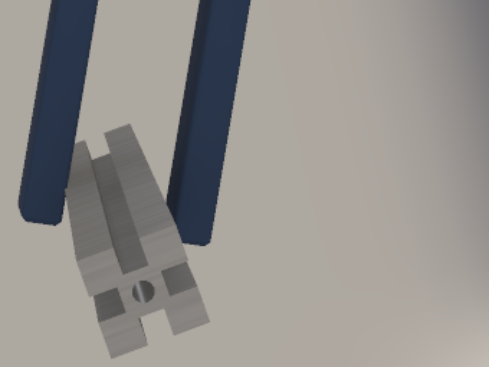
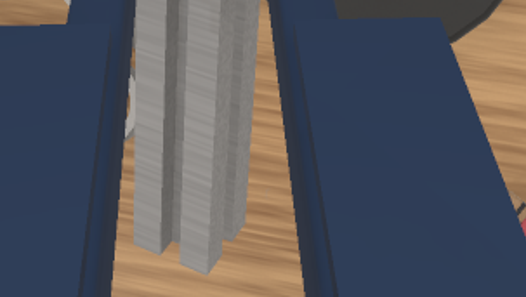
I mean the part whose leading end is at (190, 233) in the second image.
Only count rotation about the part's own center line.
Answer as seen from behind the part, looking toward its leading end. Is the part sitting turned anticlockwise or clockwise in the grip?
Clockwise
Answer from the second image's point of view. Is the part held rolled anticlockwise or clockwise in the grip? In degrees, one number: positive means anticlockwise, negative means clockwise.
-29
